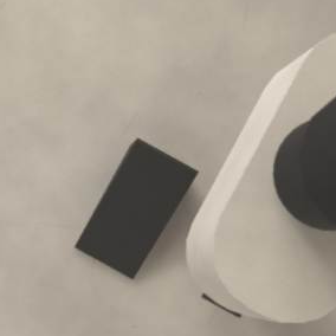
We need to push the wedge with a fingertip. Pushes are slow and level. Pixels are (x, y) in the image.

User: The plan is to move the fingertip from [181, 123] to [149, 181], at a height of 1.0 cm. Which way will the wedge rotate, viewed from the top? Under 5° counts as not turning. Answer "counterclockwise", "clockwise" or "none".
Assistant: none
